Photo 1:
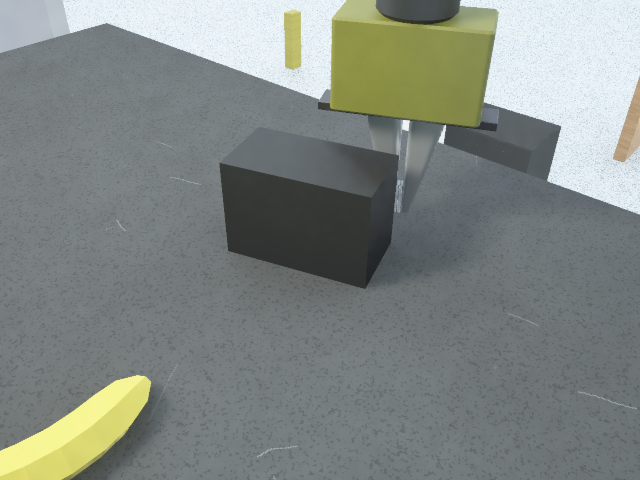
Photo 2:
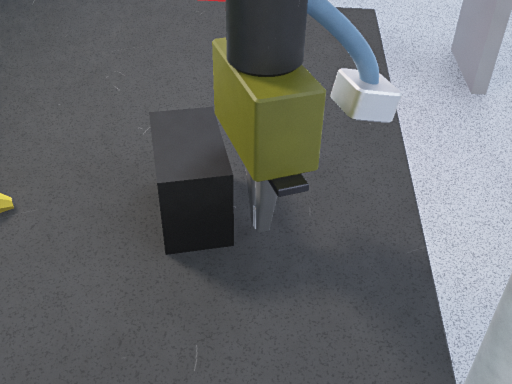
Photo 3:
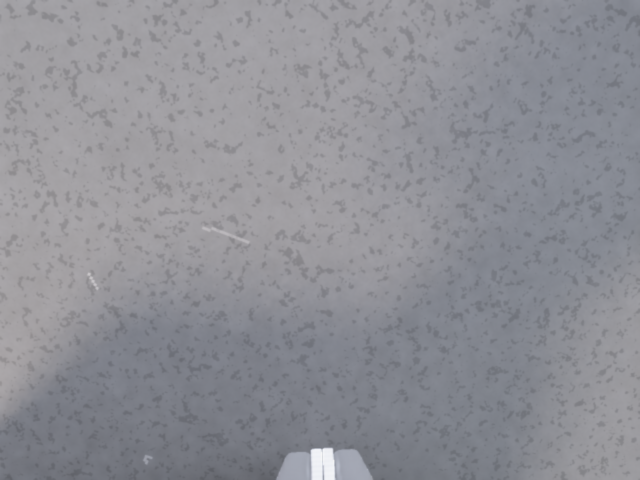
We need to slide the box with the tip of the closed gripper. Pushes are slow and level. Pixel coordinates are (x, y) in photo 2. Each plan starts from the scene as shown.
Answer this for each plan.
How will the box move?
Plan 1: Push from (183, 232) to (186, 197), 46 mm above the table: It slides along with almost no turn.
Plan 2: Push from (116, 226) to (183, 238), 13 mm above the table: It slides, and turns counterclockwise by about 25° (seen from above).
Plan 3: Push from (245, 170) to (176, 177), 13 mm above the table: It slides, and turns counterclockwise by about 40° (seen from above).
